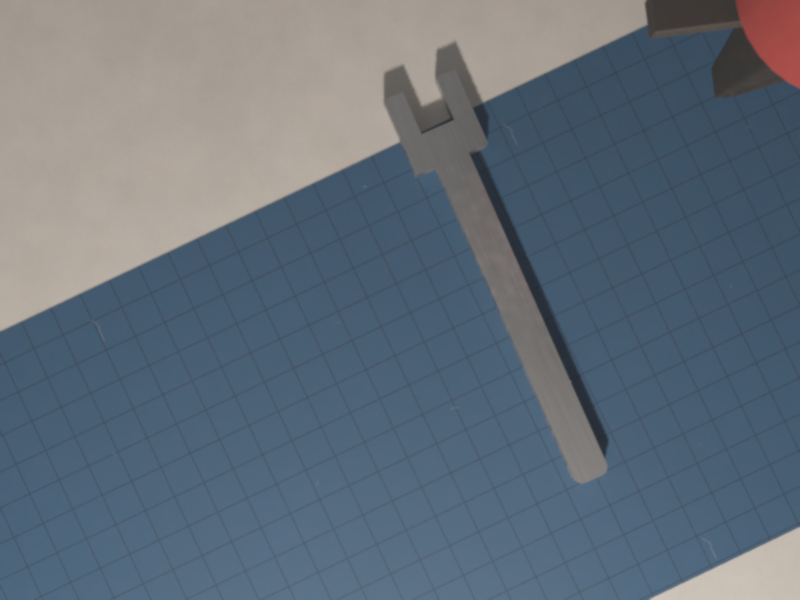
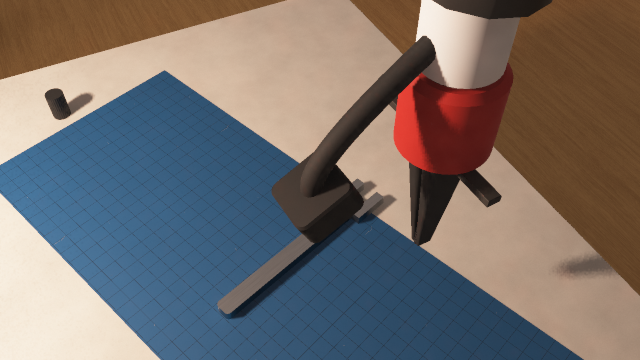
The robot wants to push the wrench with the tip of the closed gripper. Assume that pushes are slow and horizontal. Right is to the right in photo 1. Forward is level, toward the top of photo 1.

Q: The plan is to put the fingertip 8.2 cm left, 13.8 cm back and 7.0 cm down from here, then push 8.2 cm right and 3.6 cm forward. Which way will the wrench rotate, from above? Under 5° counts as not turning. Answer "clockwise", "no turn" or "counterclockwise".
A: counterclockwise
